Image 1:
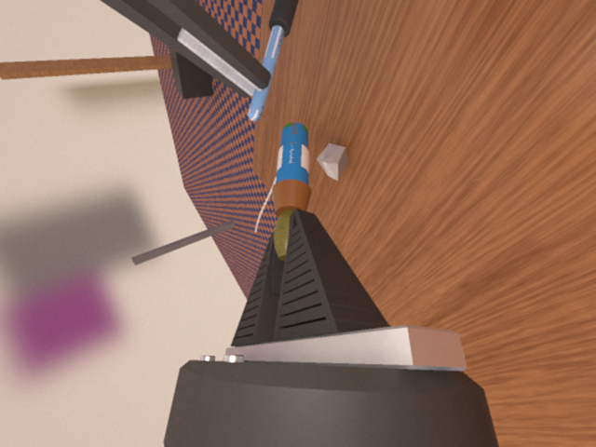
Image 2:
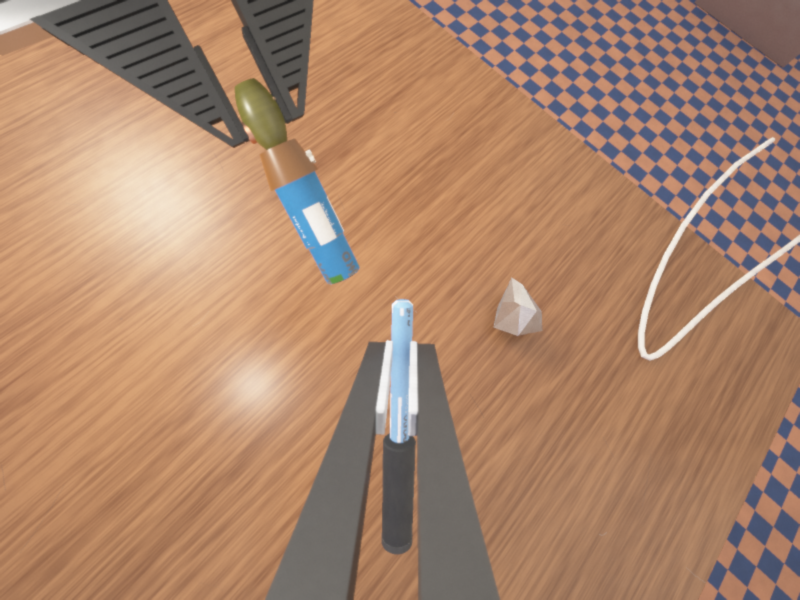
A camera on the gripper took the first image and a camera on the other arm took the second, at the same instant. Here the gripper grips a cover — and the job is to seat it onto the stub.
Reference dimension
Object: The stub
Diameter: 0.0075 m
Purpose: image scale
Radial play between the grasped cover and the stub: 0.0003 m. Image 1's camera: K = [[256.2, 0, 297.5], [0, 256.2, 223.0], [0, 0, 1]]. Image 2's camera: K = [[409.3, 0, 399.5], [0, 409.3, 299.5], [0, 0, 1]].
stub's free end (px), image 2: (402, 300)
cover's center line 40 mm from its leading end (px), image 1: (291, 195)
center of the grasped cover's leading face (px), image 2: (343, 275)
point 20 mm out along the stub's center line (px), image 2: (404, 244)

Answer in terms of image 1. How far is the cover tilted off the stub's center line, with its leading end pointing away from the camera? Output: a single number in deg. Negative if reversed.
25

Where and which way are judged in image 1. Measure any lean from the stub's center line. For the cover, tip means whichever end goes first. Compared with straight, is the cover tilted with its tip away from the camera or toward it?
It's tilted with its tip away from the camera.
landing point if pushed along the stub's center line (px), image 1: (297, 123)

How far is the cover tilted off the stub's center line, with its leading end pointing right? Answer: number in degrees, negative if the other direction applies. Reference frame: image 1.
-6

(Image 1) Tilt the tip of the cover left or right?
Right
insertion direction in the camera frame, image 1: [0.24, -0.96, 0.11]
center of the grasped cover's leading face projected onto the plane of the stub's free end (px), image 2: (343, 288)
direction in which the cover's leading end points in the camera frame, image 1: [0.03, -0.88, 0.48]
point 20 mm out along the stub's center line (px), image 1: (244, 152)
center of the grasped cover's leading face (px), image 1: (295, 132)
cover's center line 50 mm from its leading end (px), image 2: (277, 145)
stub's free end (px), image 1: (253, 119)

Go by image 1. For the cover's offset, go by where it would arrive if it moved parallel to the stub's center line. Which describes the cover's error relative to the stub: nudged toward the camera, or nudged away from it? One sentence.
It's nudged toward the camera.

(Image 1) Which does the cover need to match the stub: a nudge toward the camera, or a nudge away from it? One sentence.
It needs a nudge away from the camera.

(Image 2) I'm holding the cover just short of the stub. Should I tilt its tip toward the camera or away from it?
Toward the camera.

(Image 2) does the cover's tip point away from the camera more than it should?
yes

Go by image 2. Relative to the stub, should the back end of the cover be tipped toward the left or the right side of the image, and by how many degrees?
Toward the right side, 25 degrees
